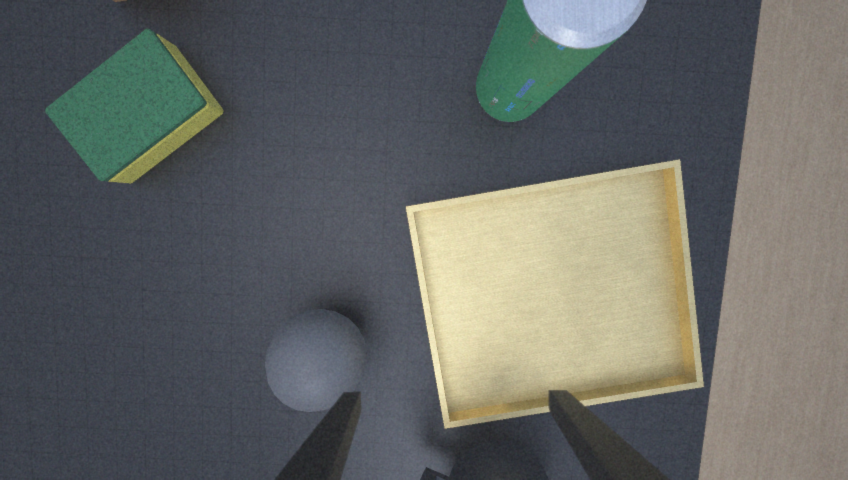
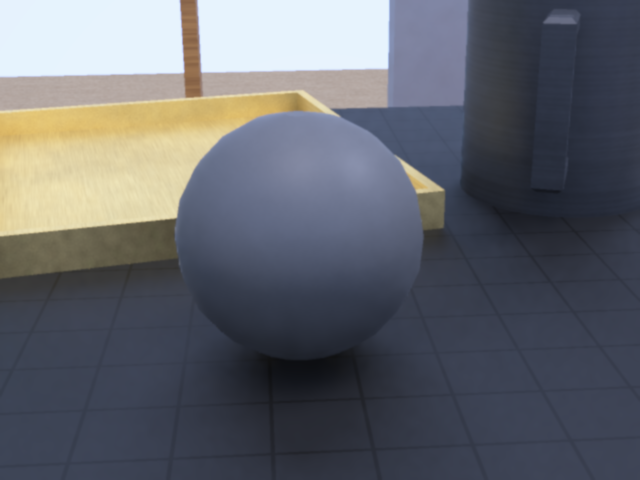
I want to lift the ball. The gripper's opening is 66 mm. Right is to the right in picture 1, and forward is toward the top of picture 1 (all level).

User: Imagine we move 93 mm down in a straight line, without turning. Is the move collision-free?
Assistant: Yes
